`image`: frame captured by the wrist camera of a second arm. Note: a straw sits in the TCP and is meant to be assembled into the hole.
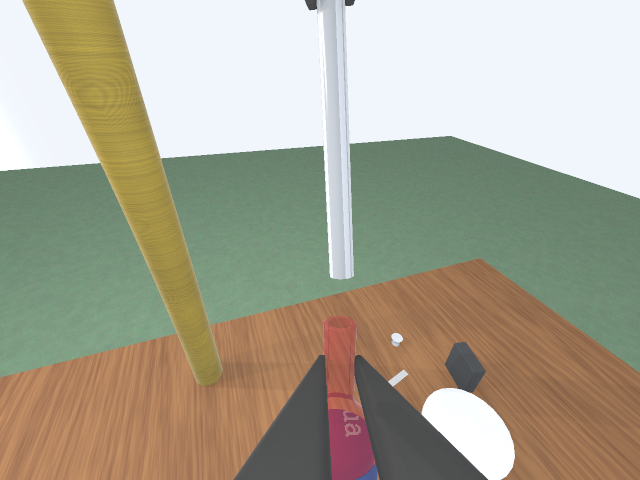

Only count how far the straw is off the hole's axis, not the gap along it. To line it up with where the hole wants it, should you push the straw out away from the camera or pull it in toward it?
Push out

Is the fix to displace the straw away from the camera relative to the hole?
Yes

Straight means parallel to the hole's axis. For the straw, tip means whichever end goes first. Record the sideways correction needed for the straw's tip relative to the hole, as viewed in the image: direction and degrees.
Left, 4°
